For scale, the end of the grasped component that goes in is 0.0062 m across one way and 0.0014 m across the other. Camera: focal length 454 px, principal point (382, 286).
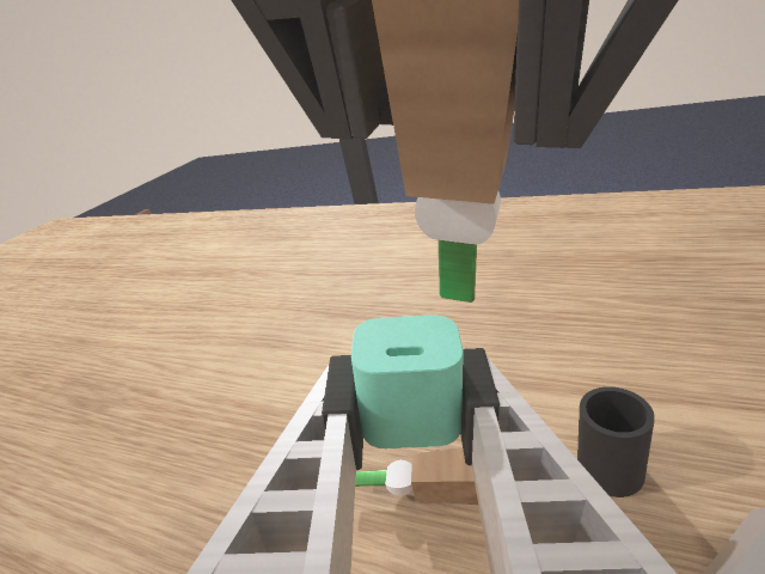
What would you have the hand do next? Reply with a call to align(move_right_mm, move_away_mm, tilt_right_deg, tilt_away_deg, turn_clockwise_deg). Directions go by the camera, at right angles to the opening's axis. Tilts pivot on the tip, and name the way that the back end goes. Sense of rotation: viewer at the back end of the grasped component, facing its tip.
align(-9.5, -1.7, 1, 12, -20)
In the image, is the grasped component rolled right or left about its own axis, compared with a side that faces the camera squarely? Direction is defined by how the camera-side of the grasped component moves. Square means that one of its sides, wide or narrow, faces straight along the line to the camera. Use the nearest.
left
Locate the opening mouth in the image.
(405, 351)
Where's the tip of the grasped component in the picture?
(457, 297)
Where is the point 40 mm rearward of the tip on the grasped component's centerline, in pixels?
(458, 51)
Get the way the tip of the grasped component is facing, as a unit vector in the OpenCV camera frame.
[0.11, 0.72, 0.69]
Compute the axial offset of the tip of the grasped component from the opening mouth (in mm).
10 mm
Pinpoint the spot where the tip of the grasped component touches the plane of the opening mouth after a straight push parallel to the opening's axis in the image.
(456, 344)
